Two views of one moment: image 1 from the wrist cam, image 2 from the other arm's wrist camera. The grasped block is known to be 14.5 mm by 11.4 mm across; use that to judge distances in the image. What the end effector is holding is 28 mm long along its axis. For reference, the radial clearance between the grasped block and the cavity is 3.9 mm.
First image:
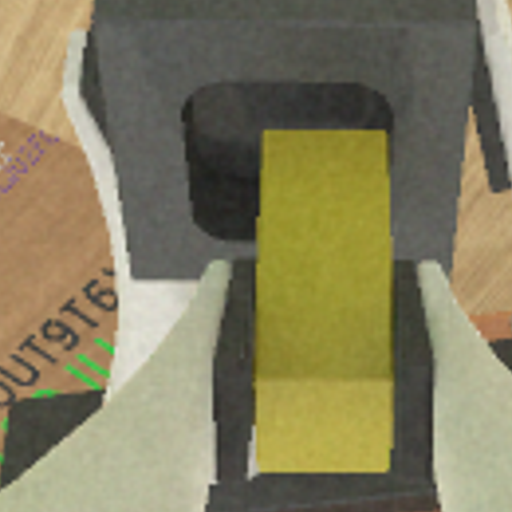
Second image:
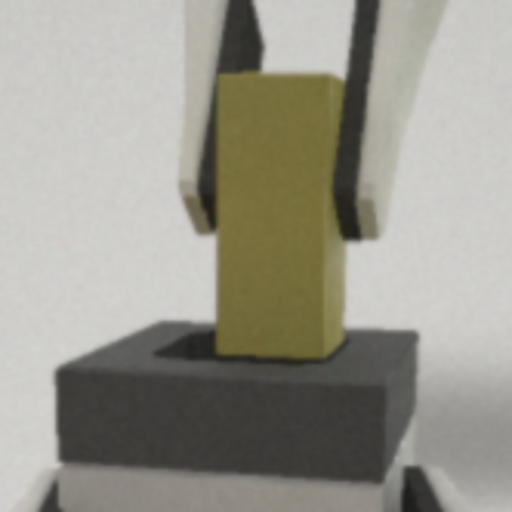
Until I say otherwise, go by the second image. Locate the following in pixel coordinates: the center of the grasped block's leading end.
x=282, y=348
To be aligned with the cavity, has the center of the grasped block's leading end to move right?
no
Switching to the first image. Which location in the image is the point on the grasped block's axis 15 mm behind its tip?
x=324, y=306
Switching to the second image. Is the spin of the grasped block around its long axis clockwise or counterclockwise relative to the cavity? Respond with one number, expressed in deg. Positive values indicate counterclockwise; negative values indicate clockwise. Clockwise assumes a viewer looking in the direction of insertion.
0
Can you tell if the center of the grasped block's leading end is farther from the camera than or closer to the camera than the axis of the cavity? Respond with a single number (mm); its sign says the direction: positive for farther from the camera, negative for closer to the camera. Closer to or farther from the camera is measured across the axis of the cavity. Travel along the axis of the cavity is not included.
-2
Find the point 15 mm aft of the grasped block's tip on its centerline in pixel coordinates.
x=285, y=205
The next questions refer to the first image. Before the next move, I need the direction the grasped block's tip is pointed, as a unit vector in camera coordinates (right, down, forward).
[-0.02, -0.77, 0.64]
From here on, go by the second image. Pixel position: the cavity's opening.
x=255, y=346
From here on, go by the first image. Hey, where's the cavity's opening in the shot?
x=288, y=167
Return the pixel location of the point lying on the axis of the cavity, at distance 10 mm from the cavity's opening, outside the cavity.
x=287, y=249
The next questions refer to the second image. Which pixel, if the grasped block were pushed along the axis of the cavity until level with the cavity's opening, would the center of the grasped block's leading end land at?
x=282, y=349
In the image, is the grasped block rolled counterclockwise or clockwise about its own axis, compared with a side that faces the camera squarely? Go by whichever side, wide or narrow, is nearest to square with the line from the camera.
clockwise
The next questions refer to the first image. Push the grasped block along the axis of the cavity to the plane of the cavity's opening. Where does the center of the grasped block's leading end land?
x=324, y=179
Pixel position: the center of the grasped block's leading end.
x=324, y=181
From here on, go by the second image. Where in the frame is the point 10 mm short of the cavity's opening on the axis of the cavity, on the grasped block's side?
x=256, y=254
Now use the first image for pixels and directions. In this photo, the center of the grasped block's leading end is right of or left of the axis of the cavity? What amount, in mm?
3 mm right
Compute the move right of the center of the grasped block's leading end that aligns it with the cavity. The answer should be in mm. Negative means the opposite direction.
-3
